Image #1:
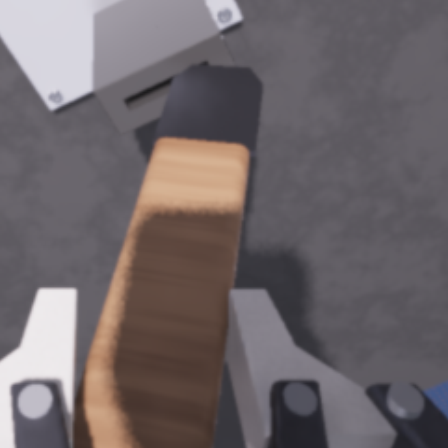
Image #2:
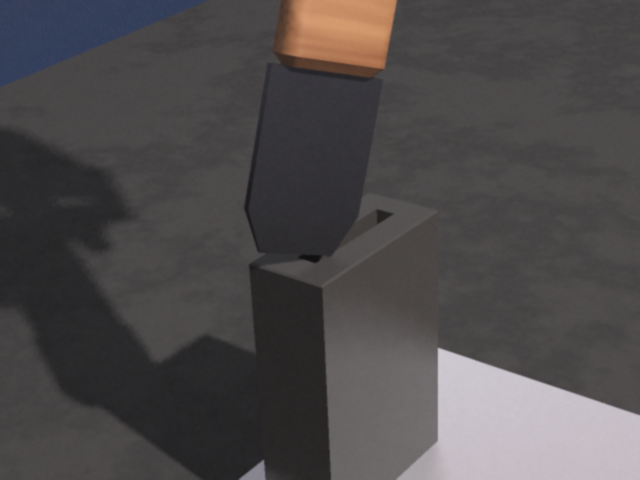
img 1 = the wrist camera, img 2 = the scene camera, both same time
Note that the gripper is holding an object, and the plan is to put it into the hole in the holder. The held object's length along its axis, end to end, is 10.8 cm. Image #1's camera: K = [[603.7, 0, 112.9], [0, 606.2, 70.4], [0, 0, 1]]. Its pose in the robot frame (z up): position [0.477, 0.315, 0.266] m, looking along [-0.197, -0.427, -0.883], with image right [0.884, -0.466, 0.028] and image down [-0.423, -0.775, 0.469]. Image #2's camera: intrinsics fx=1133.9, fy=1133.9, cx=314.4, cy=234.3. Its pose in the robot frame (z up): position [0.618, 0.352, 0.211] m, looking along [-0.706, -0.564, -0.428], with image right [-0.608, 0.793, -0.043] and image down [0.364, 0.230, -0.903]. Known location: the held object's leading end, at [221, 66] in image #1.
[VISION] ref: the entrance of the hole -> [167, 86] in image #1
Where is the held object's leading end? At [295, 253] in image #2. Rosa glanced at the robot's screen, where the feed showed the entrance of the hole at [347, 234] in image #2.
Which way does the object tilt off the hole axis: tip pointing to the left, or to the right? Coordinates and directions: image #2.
left
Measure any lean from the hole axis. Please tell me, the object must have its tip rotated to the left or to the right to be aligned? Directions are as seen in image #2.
To the right.
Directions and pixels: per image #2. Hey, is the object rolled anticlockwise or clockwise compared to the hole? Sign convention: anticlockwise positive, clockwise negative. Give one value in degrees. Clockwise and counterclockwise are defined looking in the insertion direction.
-22.3
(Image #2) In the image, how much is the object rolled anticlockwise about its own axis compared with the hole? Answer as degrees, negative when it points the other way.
-22.3
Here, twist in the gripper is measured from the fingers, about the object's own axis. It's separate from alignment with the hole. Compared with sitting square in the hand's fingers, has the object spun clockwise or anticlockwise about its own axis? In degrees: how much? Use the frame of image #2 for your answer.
8.4° anticlockwise
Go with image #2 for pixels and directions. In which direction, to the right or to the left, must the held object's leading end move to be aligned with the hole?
right
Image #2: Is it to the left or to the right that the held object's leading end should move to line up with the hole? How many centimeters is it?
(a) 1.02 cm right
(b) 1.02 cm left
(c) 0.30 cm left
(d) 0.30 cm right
a
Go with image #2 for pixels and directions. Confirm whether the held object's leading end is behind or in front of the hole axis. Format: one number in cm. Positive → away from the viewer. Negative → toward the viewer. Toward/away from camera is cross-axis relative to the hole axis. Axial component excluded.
-1.26
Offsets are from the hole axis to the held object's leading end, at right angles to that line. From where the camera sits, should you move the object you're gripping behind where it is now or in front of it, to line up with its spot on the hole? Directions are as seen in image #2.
Behind
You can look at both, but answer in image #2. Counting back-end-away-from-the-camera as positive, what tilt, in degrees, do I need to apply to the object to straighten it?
-13.9 degrees
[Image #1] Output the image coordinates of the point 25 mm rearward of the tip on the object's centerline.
[208, 123]
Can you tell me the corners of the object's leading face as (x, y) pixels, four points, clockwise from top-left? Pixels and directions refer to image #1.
[192, 63], [250, 67], [249, 69], [192, 66]
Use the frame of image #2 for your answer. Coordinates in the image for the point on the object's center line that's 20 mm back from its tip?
[313, 149]
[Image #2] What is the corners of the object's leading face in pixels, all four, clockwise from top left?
[257, 251], [329, 254], [332, 255], [259, 253]
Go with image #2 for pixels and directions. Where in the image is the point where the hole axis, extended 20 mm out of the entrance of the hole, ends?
[344, 140]
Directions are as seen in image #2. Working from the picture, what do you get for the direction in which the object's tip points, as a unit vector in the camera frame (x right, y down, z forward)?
[-0.17, 0.97, 0.19]
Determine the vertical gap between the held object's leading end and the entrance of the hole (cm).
0.26
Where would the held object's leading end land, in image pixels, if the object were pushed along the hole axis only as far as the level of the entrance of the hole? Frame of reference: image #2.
[296, 266]
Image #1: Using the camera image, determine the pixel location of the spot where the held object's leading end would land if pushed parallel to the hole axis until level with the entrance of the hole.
[219, 62]
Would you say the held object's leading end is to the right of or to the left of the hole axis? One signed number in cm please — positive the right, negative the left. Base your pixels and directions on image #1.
+1.60
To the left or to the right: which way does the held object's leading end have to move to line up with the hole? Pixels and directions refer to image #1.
left
